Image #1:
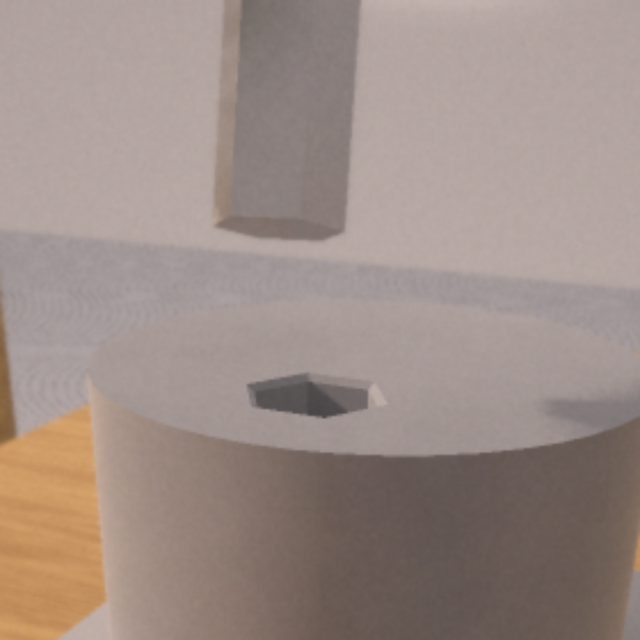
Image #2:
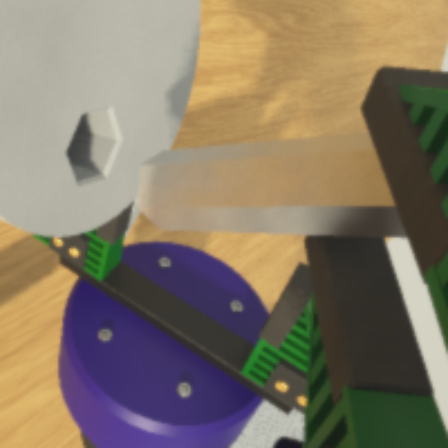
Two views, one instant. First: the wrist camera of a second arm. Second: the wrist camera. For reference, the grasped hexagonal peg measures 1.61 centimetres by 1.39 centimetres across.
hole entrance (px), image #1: (315, 393)
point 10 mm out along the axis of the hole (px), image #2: (131, 156)
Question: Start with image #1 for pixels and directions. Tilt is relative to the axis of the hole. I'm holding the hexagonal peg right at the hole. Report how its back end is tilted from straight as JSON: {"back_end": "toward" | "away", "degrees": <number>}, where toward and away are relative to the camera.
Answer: {"back_end": "away", "degrees": 18.0}
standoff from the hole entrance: 20.7 mm
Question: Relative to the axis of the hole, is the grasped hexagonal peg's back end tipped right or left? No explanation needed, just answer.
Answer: right
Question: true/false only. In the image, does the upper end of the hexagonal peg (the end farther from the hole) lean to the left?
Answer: false
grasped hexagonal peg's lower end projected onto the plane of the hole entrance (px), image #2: (84, 165)
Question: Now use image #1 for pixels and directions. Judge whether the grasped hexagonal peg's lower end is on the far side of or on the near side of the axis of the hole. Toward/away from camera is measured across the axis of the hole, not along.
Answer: near side
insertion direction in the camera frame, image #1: [-0.02, 0.90, 0.43]
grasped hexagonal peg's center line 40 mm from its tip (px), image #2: (364, 183)
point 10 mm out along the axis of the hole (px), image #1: (316, 316)
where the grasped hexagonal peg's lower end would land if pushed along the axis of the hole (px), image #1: (278, 398)
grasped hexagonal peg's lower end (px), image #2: (161, 189)
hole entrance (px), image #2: (95, 146)
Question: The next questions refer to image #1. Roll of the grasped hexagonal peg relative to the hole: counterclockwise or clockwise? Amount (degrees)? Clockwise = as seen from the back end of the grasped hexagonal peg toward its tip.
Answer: counterclockwise, 12.5 degrees
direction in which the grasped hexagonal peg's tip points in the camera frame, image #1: [-0.07, 0.99, 0.13]
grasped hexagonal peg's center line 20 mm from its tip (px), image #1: (288, 51)
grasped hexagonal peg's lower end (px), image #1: (277, 229)
